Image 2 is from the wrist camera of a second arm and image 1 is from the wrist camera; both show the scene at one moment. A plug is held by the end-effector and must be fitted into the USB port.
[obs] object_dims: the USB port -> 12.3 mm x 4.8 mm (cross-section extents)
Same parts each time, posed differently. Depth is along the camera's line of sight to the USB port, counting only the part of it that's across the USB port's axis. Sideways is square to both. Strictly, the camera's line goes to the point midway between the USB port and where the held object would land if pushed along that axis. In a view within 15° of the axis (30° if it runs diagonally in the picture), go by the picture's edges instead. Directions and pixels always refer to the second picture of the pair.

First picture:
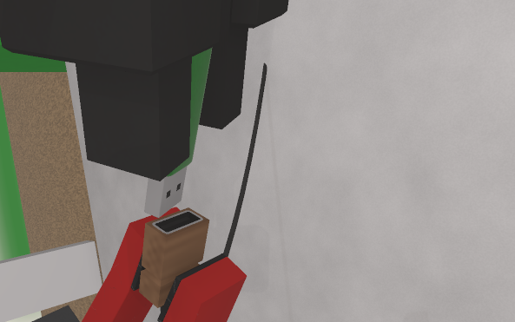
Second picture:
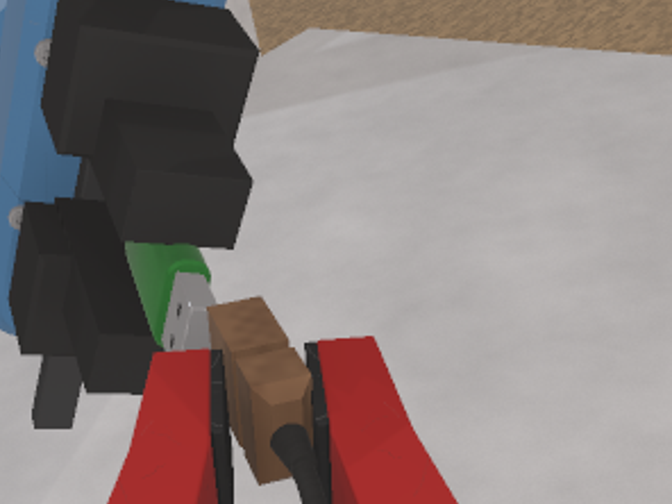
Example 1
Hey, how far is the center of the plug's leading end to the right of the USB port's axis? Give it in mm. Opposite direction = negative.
-5
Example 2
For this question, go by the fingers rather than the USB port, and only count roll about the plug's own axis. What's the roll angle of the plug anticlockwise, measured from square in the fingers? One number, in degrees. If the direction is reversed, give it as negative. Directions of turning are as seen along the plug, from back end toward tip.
0
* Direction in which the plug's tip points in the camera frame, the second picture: [0.21, 0.51, -0.83]

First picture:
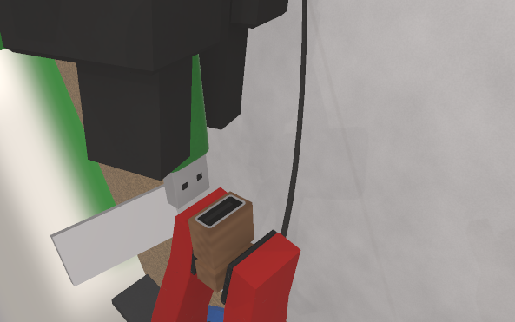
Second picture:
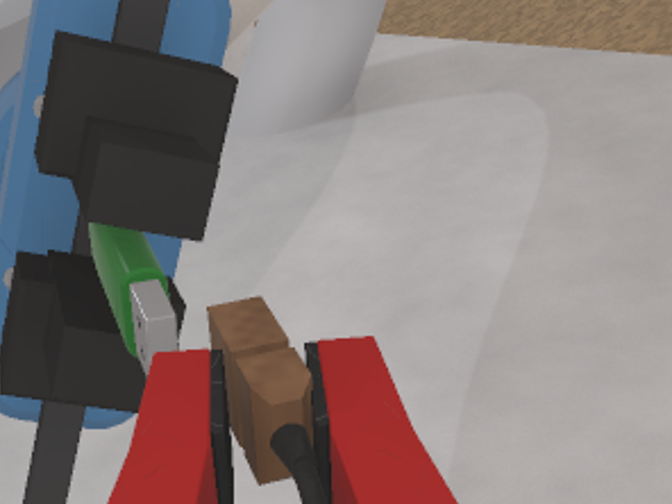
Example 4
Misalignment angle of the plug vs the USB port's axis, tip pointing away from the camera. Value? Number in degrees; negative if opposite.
0
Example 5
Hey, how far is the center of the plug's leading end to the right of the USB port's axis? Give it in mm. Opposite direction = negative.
-10
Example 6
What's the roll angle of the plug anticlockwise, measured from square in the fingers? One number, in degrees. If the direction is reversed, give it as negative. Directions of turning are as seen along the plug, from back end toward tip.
-19
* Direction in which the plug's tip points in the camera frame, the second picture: [0.25, 0.50, -0.83]

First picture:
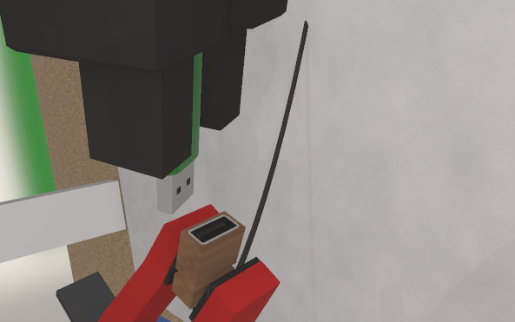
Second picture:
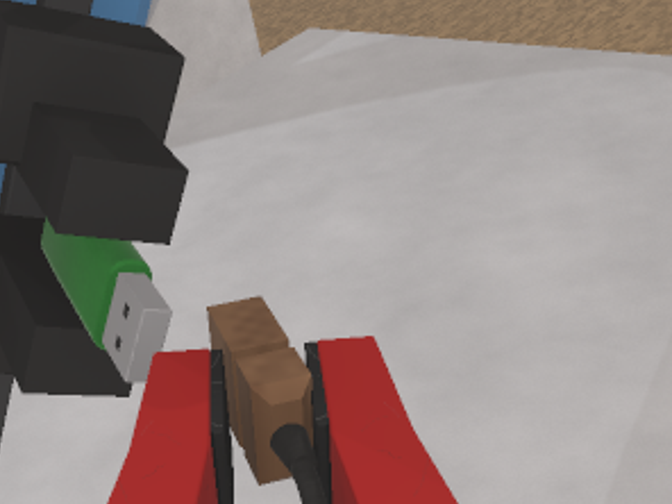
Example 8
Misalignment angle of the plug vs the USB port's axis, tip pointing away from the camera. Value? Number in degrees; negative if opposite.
4
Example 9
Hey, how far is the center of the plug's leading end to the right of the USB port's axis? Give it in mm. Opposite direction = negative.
-11
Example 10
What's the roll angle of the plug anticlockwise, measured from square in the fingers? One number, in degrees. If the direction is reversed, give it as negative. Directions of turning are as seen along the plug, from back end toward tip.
0
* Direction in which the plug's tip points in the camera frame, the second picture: [0.36, 0.51, -0.78]

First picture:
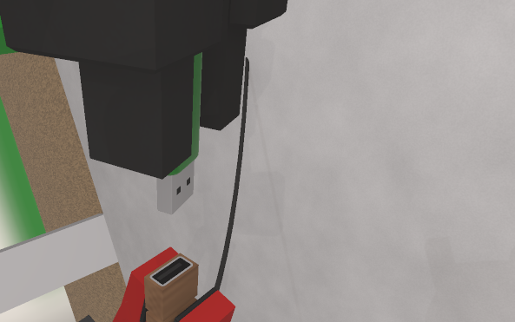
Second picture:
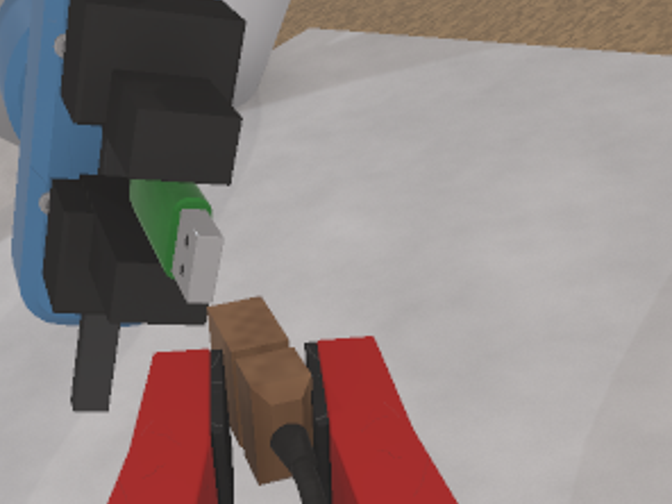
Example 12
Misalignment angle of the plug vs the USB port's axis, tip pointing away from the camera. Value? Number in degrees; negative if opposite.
0
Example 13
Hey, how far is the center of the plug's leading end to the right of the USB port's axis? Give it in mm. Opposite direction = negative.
1
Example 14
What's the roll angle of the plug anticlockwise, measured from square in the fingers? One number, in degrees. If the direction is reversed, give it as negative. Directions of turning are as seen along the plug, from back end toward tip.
0
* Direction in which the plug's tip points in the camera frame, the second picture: [0.25, 0.50, -0.83]

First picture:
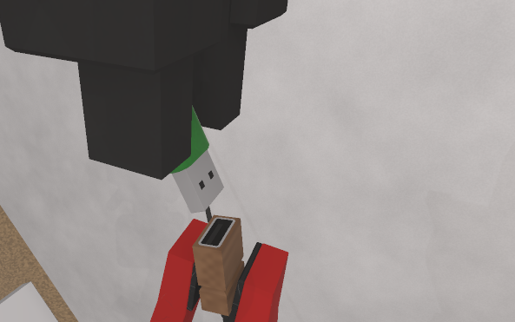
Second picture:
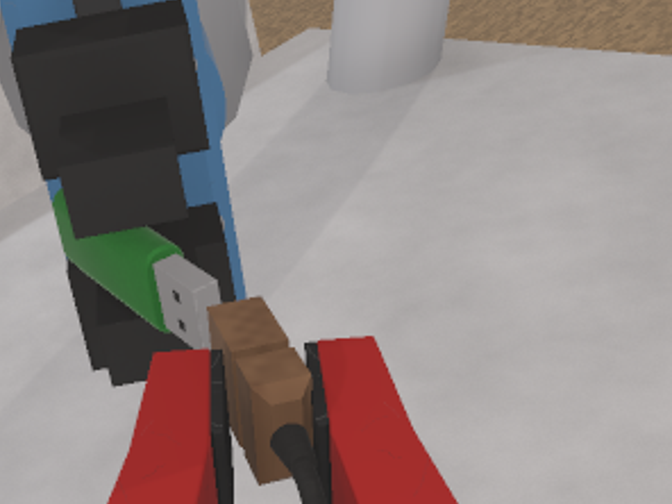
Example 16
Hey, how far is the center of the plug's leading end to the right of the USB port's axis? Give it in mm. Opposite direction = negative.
-1
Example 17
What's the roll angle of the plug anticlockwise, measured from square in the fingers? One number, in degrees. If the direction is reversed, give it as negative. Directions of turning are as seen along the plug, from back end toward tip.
-1
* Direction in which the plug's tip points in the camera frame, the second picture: [0.54, 0.42, -0.73]
